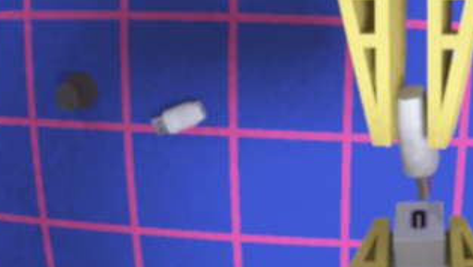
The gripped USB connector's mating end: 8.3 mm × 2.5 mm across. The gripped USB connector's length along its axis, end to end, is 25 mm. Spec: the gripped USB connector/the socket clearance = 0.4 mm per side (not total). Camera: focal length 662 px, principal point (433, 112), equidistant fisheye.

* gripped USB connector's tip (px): (425, 191)
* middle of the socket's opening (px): (418, 219)
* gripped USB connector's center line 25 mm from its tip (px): (410, 93)
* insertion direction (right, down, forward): [0.02, 0.93, 0.38]
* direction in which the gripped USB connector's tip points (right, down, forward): [0.12, 0.90, 0.42]
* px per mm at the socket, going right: 4.1
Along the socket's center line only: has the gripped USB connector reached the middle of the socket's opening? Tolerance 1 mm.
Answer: no
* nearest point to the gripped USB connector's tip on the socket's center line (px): (417, 186)
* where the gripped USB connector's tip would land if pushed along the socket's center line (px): (426, 224)
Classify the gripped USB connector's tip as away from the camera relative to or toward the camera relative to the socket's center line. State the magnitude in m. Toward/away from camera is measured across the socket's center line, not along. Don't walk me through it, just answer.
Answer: toward, 0.0027 m
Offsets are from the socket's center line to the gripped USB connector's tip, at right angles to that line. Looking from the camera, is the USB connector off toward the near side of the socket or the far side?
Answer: Near side
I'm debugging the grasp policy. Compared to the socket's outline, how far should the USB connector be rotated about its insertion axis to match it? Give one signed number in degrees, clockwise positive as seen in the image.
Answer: -9°
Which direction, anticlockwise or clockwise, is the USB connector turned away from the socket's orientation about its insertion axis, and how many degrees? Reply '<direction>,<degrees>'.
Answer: clockwise,9
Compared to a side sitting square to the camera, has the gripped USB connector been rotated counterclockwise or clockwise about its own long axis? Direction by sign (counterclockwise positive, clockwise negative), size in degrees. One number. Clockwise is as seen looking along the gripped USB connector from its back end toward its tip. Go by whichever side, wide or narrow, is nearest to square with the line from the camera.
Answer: -13
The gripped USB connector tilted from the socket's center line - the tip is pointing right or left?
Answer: right
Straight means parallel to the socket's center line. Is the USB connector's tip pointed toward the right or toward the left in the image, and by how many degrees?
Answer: Toward the right, 6°
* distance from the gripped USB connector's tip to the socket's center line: 0.0033 m
